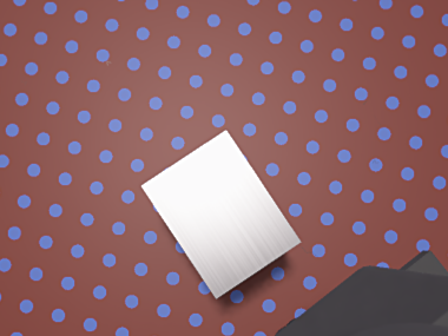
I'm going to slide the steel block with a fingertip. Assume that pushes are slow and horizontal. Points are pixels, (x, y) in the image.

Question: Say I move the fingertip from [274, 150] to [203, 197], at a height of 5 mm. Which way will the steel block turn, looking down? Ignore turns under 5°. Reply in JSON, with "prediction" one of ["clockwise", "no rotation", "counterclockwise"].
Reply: {"prediction": "counterclockwise"}
